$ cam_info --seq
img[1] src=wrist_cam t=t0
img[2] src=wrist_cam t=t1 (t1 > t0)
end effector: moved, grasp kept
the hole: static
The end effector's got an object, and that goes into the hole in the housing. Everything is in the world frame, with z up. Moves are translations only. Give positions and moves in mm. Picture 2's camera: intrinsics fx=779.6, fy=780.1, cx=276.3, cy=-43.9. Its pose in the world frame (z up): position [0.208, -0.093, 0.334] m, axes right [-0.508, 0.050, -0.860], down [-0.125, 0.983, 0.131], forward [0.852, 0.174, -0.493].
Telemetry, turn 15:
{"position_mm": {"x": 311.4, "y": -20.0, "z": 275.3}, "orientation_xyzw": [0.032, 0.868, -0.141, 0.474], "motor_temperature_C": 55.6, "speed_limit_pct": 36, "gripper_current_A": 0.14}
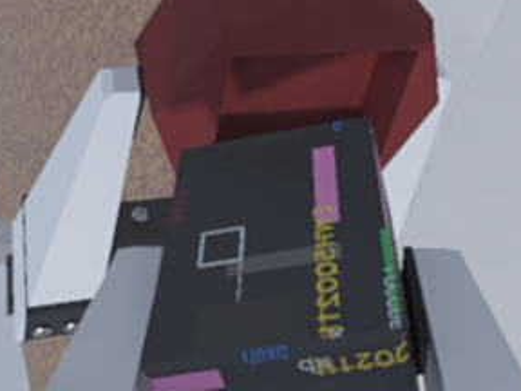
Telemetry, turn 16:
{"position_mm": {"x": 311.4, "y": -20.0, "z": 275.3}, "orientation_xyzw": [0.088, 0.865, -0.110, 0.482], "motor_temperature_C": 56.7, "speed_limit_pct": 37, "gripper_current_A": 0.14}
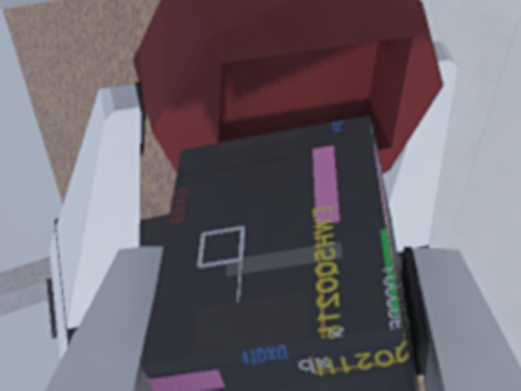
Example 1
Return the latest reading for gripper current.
0.14 A
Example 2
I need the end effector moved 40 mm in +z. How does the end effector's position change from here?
{"x": 0.0, "y": 0.0, "z": 40.0}
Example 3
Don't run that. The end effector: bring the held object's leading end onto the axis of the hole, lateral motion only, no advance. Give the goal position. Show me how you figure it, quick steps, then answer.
Now at {"x": 311.4, "y": -20.0, "z": 275.3}
Move by {"x": -2.1, "y": 1.7, "z": -12.7}
x: 311.4 - 2.1 = 309.3
y: -20.0 + 1.7 = -18.3
z: 275.3 - 12.7 = 262.6
Final answer: {"x": 309.3, "y": -18.3, "z": 262.6}
